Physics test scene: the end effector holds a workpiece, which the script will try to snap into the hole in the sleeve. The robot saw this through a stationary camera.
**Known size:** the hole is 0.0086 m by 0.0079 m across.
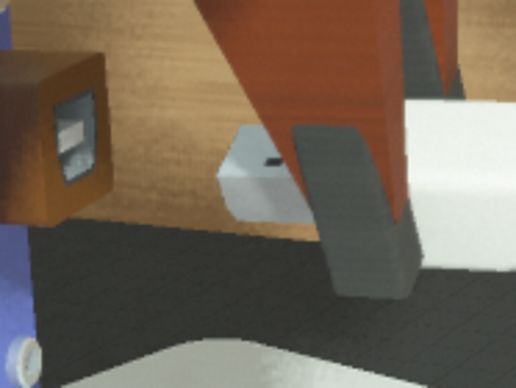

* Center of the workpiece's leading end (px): (235, 176)
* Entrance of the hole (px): (77, 137)
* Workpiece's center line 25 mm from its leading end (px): (467, 185)
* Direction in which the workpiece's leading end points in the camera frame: [-0.94, -0.02, 0.34]
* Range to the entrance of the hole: 25.8 cm
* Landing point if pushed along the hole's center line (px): (68, 169)

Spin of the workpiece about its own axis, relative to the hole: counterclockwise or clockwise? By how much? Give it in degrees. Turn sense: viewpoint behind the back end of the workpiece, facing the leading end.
Counterclockwise, 26.8°

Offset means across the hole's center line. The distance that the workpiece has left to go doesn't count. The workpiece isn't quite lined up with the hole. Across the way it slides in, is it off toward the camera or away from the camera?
toward

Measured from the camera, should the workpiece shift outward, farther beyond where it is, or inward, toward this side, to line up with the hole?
Outward

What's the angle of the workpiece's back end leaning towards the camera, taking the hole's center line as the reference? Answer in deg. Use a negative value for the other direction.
0.0

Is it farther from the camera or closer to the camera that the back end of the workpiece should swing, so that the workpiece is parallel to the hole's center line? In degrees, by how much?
0.0°
